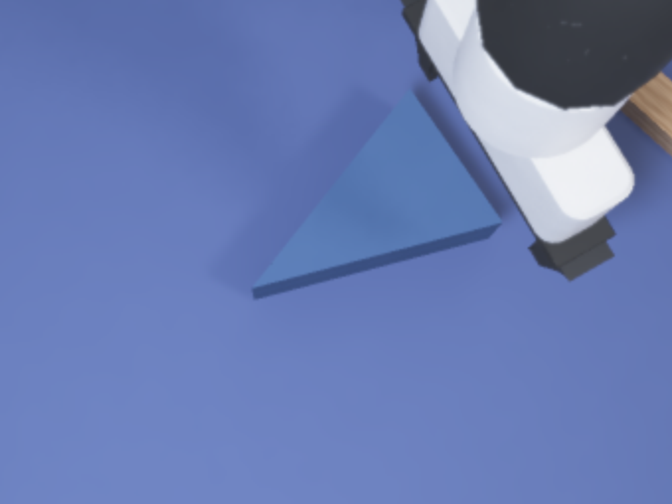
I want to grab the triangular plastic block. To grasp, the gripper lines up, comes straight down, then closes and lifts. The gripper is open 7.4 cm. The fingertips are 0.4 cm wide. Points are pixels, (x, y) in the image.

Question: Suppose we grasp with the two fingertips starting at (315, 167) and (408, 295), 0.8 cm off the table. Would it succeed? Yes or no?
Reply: Yes
